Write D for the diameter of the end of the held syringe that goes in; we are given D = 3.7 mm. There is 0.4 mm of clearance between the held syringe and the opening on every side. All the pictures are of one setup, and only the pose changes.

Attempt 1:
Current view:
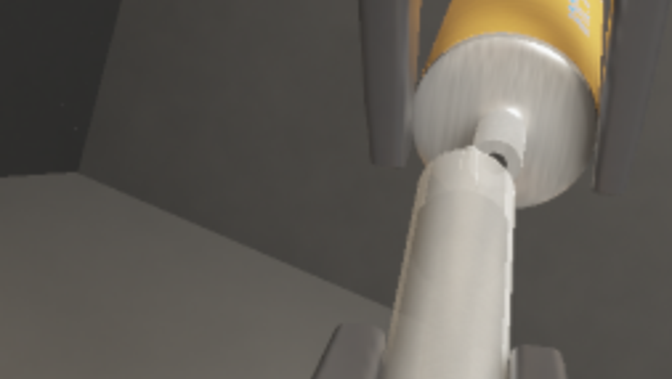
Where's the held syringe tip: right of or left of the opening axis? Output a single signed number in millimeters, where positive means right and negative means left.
-4.8
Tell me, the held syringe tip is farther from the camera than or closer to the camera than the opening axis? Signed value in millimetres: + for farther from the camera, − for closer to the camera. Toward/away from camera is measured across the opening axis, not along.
-2.8

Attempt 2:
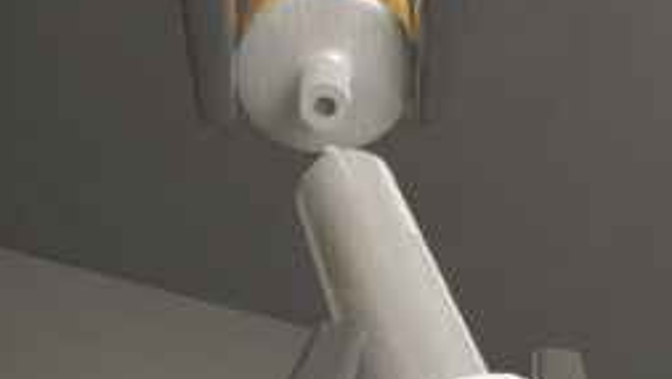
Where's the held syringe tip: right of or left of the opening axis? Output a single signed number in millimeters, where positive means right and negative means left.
1.0
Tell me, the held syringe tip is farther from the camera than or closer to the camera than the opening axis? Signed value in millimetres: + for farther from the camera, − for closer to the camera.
1.1

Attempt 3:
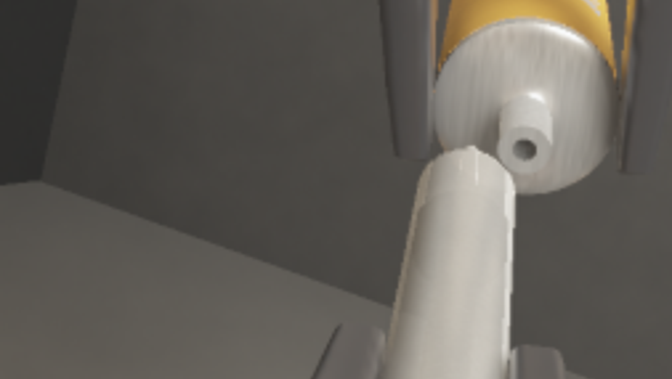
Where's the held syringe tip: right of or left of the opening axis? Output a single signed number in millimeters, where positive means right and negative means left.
-9.8
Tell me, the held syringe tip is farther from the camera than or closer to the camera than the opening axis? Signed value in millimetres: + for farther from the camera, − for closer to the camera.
-0.1
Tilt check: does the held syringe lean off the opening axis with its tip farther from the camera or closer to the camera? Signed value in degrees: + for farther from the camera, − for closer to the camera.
0

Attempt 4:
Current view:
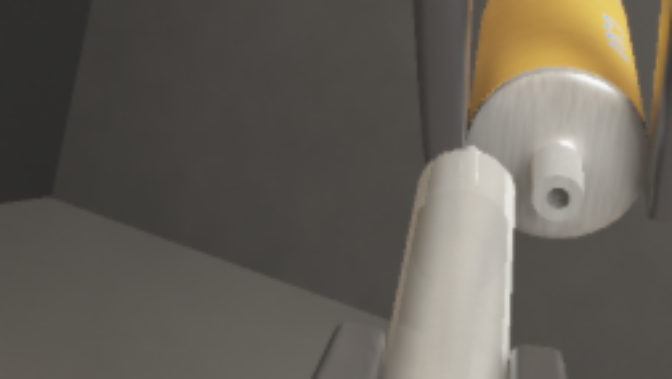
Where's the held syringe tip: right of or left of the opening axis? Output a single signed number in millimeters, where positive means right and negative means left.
-16.5
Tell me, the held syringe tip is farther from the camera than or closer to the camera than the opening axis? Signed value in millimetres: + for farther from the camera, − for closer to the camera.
-11.5
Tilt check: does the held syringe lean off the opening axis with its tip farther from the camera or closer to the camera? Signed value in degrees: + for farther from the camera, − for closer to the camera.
0

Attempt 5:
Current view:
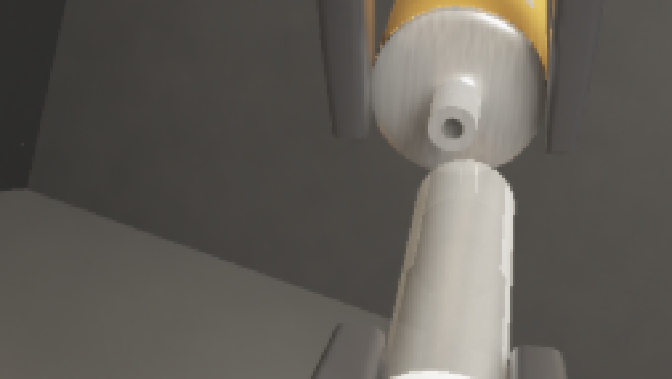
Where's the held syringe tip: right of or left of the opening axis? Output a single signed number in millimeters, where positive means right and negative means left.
4.2
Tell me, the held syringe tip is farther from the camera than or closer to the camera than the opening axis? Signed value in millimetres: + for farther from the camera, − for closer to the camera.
-0.8
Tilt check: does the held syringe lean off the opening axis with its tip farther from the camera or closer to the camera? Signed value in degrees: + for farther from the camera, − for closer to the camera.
2

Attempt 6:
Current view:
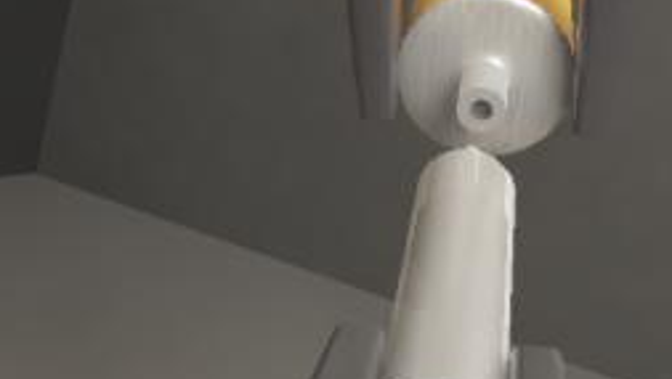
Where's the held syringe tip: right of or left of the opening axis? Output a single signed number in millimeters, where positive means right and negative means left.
-1.1
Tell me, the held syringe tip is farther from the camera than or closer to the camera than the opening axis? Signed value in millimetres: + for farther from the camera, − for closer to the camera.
0.6
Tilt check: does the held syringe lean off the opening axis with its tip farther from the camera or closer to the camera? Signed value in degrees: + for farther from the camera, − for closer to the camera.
0

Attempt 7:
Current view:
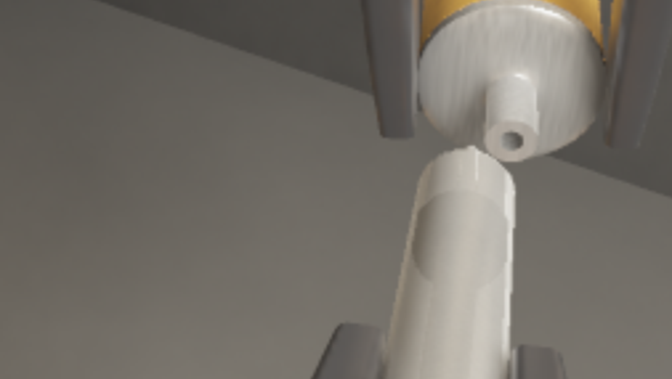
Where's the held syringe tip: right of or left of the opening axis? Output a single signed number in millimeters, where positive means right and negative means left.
-7.4
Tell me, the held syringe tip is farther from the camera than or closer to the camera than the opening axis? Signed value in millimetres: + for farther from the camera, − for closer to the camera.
0.9
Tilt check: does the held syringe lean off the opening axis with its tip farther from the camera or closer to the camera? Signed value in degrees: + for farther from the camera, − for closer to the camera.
13
